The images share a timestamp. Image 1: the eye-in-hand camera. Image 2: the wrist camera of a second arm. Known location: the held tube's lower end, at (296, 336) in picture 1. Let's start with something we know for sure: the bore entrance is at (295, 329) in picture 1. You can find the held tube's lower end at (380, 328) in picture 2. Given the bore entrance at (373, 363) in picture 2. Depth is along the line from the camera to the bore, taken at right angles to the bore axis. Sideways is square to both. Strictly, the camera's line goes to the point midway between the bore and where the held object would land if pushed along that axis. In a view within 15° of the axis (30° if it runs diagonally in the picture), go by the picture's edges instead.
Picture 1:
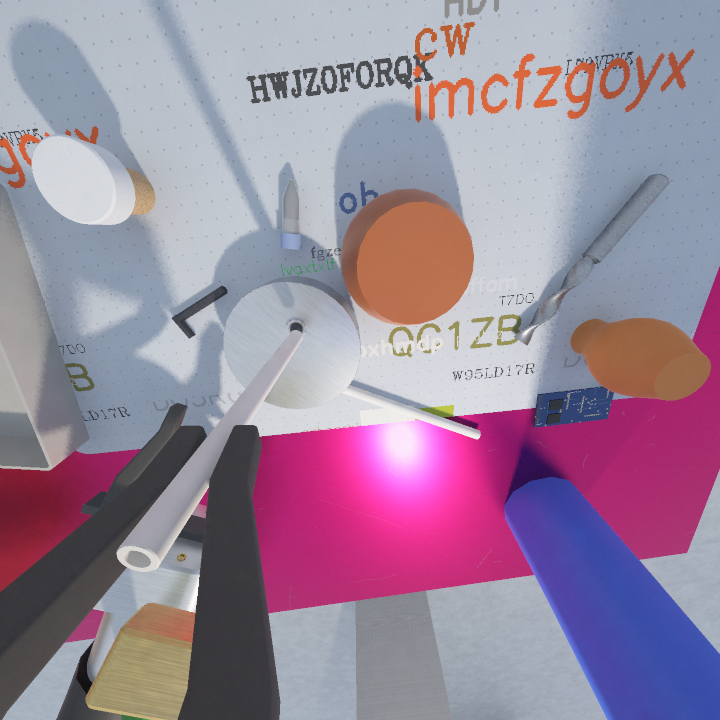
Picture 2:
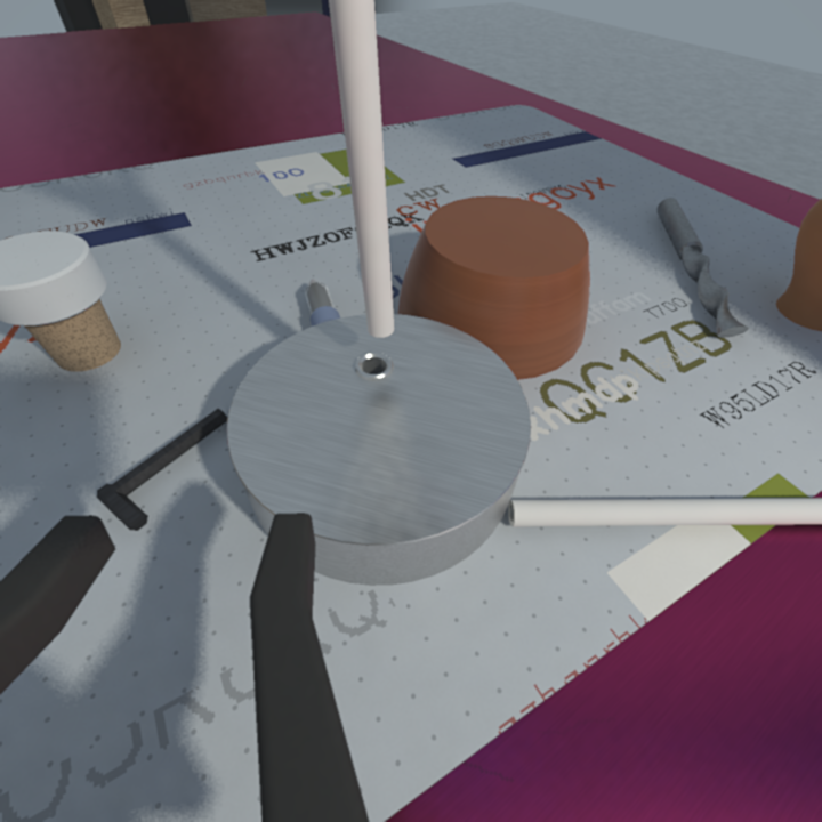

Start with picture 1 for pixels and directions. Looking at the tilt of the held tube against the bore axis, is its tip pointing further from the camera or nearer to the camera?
nearer
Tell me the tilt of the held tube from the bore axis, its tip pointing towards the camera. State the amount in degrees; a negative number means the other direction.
2
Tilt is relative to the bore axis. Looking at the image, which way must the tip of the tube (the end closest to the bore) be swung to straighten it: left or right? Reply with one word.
left
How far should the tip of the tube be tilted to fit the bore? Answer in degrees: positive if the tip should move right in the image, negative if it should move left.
-3°
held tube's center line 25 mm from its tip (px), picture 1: (285, 352)
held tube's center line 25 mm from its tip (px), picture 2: (374, 255)
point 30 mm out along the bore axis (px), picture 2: (370, 285)
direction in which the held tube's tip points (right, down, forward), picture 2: [0.02, 0.64, 0.77]
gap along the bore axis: 14.0 mm
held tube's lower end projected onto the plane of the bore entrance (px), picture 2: (381, 362)
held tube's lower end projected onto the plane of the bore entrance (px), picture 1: (300, 329)
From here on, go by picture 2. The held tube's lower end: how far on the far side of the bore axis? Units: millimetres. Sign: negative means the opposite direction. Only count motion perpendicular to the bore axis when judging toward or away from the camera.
0.6
